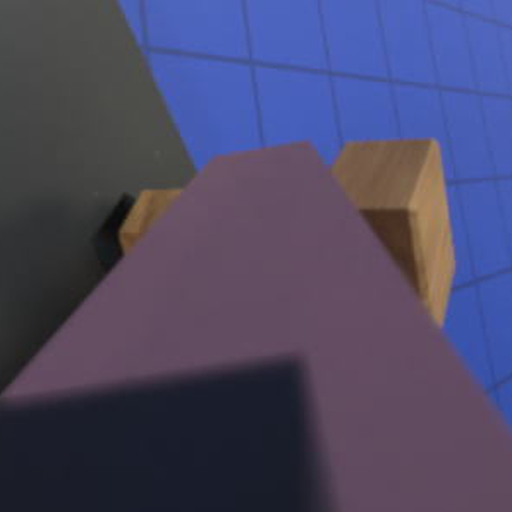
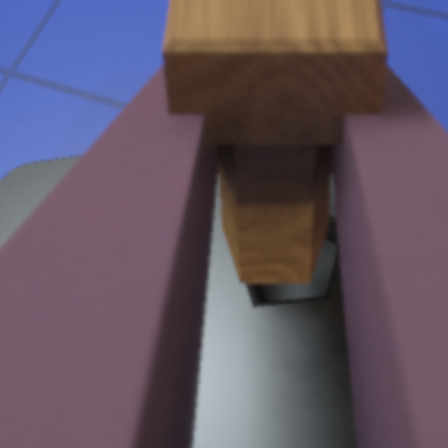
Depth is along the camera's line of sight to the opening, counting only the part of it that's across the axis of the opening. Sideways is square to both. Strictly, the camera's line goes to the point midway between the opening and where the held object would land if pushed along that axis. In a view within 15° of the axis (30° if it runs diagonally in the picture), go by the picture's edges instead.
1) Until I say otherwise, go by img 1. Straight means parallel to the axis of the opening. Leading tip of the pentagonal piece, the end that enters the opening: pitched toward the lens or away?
Toward the lens
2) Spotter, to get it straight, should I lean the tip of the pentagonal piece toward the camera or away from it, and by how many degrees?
Away from the camera, 17°
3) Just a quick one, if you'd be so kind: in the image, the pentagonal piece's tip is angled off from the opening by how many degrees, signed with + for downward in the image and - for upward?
-8°
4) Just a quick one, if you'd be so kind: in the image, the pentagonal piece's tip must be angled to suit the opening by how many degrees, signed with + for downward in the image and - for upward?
+8°
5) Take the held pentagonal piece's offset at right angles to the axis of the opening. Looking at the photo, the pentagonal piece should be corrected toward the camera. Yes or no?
No
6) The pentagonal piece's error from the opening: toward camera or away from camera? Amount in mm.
Toward camera, 1.1 mm.
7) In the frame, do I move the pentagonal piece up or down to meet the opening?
down
